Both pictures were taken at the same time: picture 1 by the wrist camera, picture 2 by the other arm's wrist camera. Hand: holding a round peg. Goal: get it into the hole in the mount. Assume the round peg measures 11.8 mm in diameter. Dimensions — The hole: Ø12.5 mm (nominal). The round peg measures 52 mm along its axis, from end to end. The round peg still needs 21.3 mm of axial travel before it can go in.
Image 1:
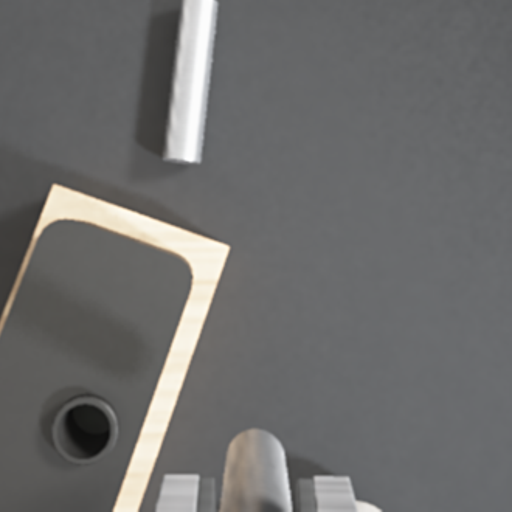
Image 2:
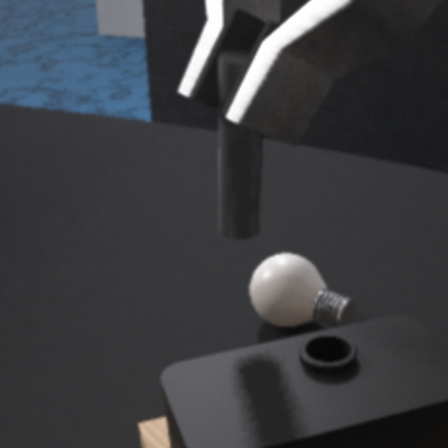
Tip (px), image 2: (239, 228)
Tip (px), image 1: (255, 459)
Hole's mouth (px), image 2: (328, 348)
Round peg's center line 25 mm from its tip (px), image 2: (240, 150)
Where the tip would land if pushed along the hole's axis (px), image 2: (241, 292)

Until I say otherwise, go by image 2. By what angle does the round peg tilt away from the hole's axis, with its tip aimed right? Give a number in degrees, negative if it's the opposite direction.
-3

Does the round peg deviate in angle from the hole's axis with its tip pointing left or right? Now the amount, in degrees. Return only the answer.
3 deg left

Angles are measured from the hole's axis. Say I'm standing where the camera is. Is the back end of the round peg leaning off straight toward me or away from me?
Toward

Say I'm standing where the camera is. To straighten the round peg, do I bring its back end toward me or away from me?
Away
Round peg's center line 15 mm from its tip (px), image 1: (255, 487)
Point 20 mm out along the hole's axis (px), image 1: (67, 461)
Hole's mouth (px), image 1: (84, 431)

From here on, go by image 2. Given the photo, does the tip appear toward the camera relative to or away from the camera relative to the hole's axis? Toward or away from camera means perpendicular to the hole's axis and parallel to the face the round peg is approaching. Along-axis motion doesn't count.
Away

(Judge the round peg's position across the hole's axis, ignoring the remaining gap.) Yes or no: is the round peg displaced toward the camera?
No
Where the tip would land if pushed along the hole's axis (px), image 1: (247, 427)
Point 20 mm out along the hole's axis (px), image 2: (330, 285)
